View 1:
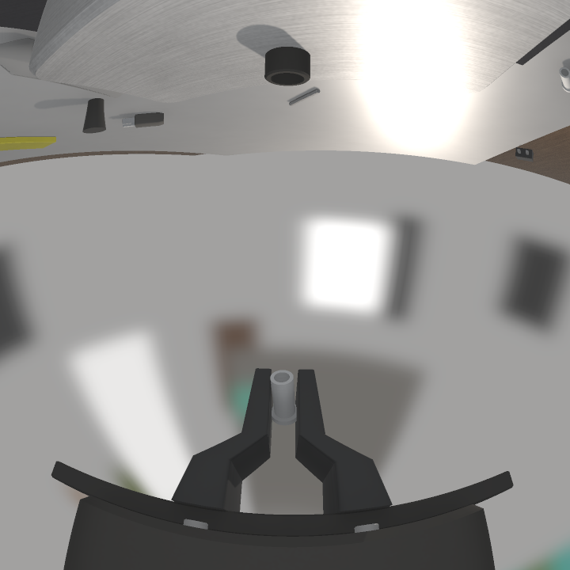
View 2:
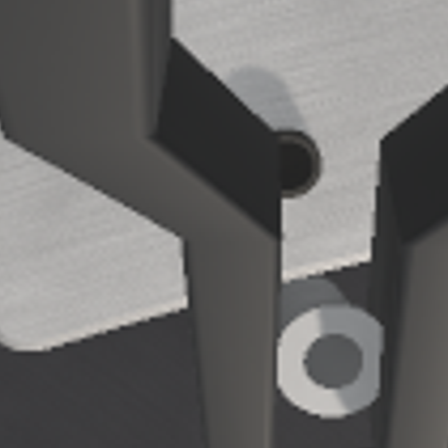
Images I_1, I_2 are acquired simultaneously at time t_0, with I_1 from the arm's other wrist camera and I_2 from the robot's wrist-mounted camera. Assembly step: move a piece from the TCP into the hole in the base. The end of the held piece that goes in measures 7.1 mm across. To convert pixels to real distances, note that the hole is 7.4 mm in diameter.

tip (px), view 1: [281, 377]
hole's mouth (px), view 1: [287, 79]
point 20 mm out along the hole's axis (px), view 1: [285, 163]
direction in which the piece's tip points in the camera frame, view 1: [-0.06, -0.93, -0.36]
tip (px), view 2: [307, 312]
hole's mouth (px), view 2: [286, 166]
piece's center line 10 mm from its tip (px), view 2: [321, 338]
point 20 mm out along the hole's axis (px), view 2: [291, 186]
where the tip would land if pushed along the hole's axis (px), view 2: [284, 188]
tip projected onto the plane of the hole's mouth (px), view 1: [286, 84]

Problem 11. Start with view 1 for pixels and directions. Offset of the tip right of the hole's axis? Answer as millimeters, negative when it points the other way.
-0.1

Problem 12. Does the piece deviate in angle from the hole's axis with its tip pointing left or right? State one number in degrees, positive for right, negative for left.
-4

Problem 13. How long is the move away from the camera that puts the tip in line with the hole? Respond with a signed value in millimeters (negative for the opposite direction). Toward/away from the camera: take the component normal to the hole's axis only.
-3.3

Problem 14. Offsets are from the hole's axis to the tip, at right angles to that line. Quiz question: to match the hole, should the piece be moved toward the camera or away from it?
Toward it
